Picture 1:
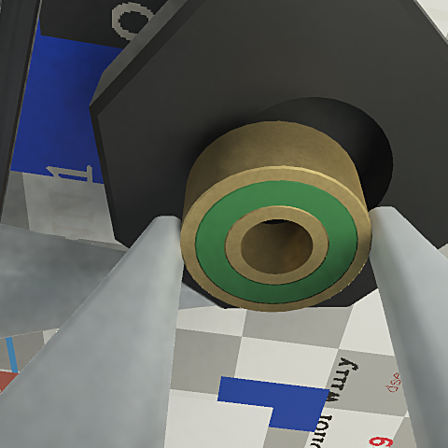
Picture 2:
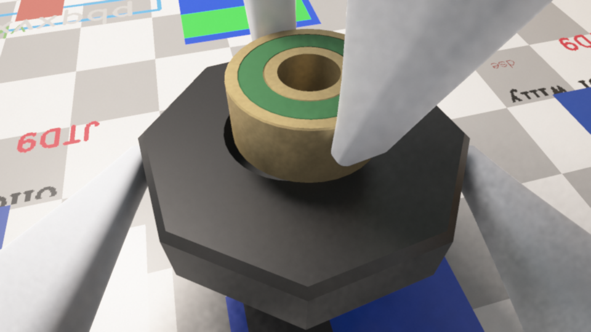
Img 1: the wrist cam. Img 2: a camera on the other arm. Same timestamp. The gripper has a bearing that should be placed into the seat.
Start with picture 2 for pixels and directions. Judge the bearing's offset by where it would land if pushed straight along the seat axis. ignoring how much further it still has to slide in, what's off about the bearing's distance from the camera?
it's too close
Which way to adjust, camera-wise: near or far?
Far.
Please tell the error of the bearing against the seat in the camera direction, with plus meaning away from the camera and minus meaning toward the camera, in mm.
-6.2 mm
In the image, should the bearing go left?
Yes
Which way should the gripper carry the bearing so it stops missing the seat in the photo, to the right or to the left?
It should carry it to the left.
